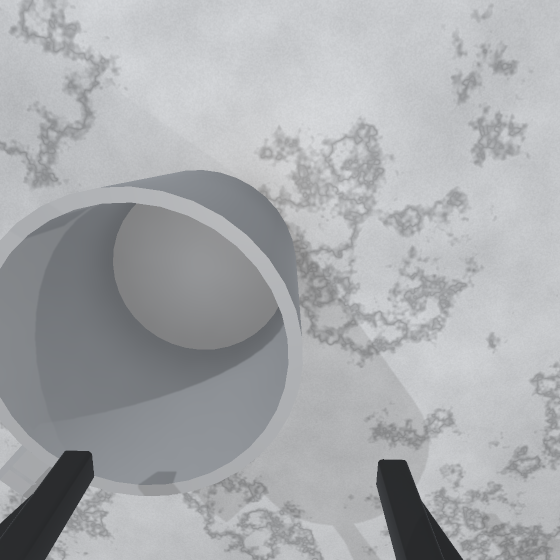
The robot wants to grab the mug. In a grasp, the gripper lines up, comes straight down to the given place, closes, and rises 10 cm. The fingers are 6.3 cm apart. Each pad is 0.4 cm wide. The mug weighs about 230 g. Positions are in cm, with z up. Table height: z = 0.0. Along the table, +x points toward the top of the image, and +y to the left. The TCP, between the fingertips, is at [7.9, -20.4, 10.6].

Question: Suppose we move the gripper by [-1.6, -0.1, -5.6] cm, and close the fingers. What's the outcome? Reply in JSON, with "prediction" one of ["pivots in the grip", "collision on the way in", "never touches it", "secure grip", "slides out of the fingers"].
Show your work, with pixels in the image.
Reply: Open fingertips: [165, 401] and [346, 406]
Their height above the table: 5.0 cm
Way in: a finger hits the mug at [103, 477].
Answer: {"prediction": "collision on the way in"}

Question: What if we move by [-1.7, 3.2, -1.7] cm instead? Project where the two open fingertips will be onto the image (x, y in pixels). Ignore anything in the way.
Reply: [7, 478] and [241, 485]

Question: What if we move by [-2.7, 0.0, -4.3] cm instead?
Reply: [154, 451] and [347, 456]

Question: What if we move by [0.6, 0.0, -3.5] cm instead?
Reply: [140, 367] and [355, 372]

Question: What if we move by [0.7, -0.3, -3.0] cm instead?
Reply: [143, 374] and [367, 380]

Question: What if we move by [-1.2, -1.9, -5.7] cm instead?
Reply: [217, 389] and [399, 394]

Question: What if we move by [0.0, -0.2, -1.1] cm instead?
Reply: [120, 436] and [377, 443]
